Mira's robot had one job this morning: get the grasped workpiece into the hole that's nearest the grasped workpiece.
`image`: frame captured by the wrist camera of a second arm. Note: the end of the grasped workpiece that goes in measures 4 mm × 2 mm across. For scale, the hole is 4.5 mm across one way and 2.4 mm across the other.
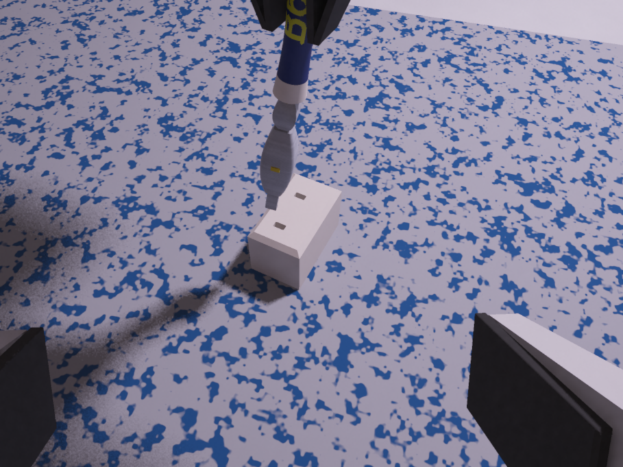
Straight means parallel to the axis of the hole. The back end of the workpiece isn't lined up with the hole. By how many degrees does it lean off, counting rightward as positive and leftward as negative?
+8°
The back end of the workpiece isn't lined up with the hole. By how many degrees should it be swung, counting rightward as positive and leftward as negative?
-8°
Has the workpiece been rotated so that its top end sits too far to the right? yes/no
yes
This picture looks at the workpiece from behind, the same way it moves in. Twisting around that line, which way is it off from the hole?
Counterclockwise.
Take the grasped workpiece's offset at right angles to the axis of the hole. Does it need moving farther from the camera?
Yes.
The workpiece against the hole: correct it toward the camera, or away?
away
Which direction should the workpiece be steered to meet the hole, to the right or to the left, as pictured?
It should be steered to the right.
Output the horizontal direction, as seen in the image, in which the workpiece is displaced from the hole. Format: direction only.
left
